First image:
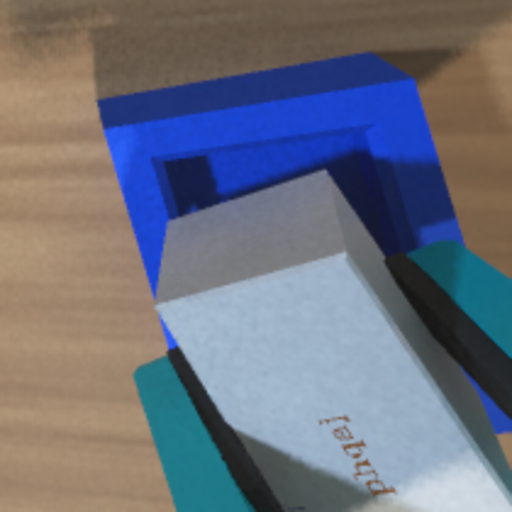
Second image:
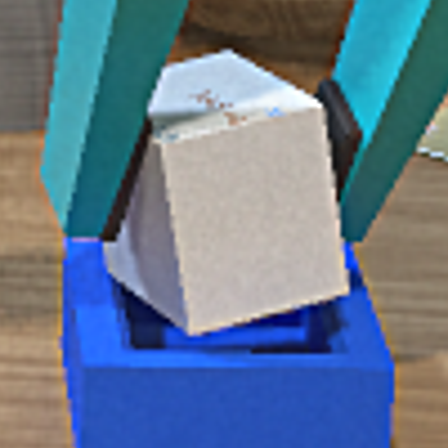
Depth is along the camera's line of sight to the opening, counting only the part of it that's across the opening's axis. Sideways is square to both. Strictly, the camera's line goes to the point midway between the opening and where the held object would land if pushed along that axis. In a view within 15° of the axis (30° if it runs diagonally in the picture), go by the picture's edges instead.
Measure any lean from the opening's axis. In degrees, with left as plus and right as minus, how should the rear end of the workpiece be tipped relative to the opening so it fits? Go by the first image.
-10°
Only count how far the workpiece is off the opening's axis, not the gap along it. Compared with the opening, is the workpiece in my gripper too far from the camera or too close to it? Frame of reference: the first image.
It's too far from the camera.
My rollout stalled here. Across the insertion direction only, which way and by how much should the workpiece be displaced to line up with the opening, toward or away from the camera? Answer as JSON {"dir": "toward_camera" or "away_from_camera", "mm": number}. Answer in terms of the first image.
{"dir": "toward_camera", "mm": 2.2}
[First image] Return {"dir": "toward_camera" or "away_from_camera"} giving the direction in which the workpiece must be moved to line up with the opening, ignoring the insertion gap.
{"dir": "toward_camera"}
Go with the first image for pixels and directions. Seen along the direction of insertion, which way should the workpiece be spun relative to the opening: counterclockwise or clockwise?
It should be spun clockwise.
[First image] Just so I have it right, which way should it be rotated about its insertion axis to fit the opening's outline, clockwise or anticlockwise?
Clockwise
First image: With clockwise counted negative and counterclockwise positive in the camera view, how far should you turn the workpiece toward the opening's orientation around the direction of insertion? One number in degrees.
-16°
